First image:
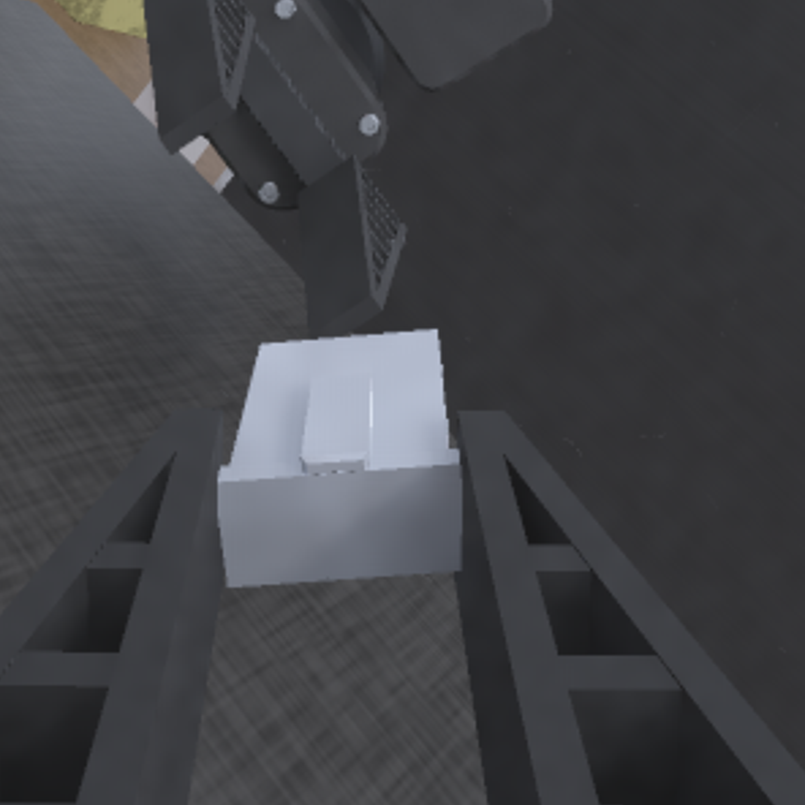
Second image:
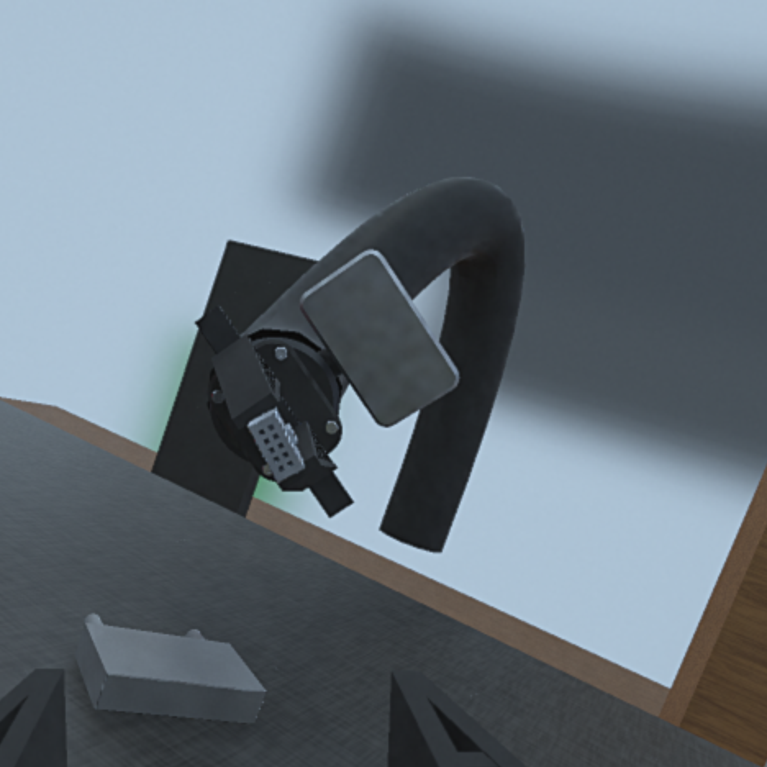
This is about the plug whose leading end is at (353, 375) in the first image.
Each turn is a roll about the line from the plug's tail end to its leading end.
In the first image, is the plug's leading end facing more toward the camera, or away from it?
away
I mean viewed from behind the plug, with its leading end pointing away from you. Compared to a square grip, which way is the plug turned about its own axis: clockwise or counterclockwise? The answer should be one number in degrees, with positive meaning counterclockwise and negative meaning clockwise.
7
